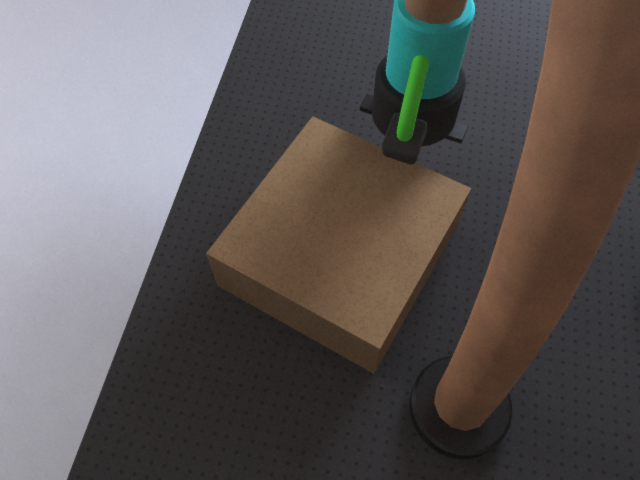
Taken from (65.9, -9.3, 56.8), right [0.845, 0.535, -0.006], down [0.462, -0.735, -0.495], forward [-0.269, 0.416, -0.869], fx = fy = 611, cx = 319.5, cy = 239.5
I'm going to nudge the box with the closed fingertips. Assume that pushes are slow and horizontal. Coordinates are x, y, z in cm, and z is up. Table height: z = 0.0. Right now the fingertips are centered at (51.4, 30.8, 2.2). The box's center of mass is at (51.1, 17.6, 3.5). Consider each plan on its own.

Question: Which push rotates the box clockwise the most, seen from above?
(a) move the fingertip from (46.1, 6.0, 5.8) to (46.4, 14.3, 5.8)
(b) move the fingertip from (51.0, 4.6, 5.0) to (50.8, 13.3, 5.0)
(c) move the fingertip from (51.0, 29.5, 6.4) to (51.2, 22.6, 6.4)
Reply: (a)
